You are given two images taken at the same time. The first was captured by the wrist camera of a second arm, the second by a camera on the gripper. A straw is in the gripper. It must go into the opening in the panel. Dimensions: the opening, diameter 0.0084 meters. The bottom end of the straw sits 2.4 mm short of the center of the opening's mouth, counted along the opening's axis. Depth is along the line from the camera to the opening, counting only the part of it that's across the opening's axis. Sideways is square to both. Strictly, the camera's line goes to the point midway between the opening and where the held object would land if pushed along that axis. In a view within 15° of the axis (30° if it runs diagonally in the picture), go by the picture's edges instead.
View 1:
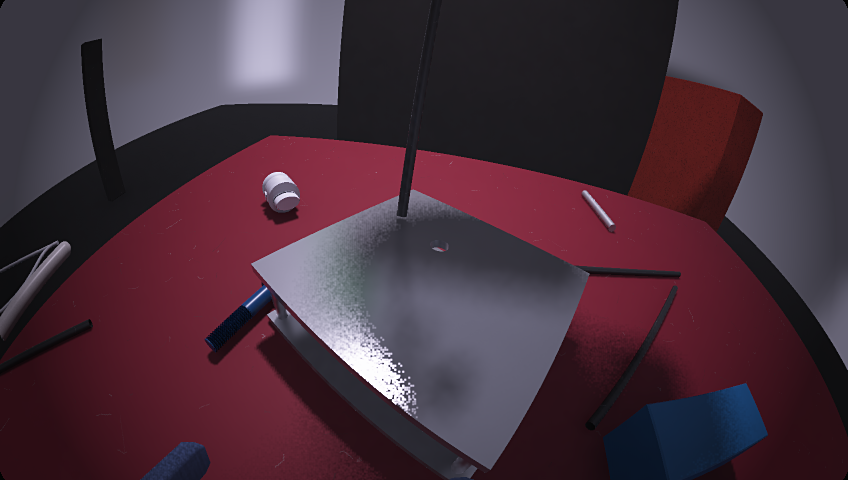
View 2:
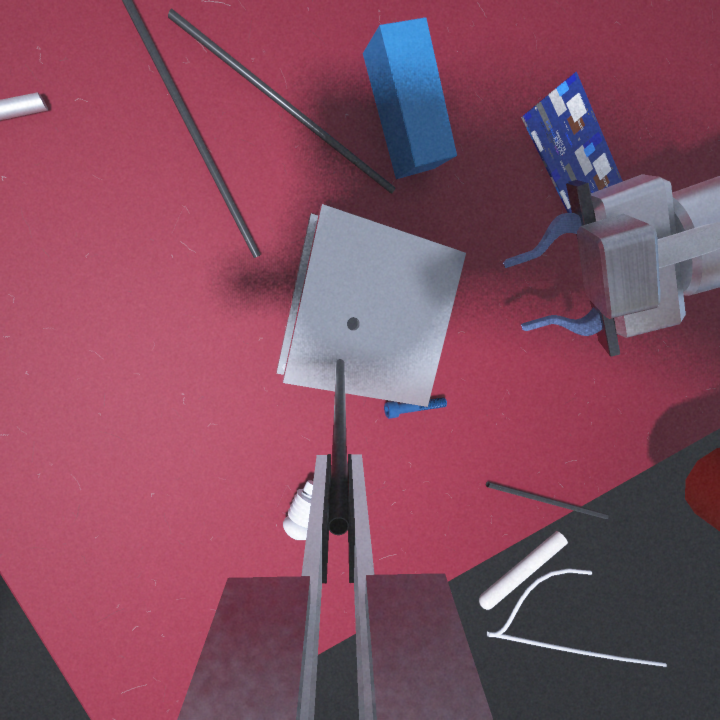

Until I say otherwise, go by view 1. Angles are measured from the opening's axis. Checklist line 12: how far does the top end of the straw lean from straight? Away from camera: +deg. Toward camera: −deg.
17°
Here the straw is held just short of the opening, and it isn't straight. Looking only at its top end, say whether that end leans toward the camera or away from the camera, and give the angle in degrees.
Away from the camera, 17°
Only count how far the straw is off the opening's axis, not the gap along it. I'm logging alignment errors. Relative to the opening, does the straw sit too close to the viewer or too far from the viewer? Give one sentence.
It sits too far from the viewer.
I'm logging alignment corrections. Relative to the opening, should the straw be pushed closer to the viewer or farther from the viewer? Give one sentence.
It should be pushed closer to the viewer.
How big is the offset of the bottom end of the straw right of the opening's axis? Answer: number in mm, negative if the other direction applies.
-18.9
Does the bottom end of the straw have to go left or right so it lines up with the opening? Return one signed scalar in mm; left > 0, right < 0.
-18.9
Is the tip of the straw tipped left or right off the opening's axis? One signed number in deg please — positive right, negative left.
-1
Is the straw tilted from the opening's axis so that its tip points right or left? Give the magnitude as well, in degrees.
1° left
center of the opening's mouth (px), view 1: (439, 245)
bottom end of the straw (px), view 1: (401, 215)
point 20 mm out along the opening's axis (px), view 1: (447, 204)
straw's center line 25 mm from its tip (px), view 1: (409, 163)
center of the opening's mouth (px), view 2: (353, 323)
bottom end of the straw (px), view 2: (340, 362)
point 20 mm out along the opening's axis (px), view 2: (364, 326)
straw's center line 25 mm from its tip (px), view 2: (340, 374)
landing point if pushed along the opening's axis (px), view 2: (339, 362)
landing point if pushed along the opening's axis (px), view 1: (401, 220)
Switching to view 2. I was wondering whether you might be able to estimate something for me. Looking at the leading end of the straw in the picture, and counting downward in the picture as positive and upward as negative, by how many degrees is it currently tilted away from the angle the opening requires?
-11°
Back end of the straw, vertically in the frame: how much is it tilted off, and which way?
11°, down
